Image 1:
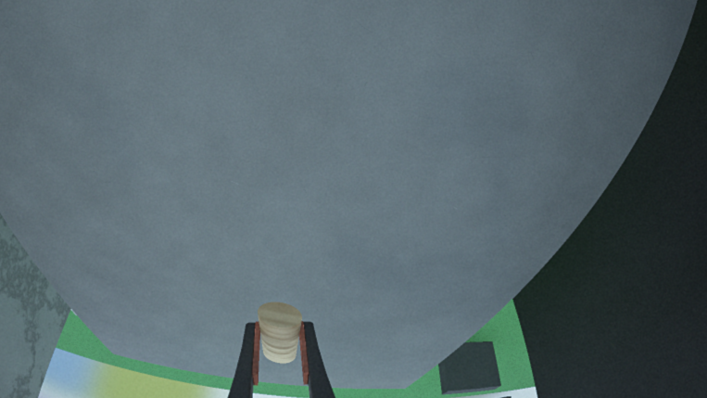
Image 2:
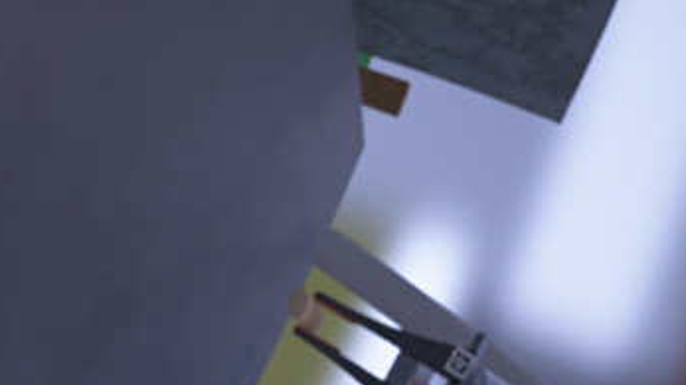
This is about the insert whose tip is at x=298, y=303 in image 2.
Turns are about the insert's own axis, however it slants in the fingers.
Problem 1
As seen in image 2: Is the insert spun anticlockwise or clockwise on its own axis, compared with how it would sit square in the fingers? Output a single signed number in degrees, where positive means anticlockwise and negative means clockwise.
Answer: 13
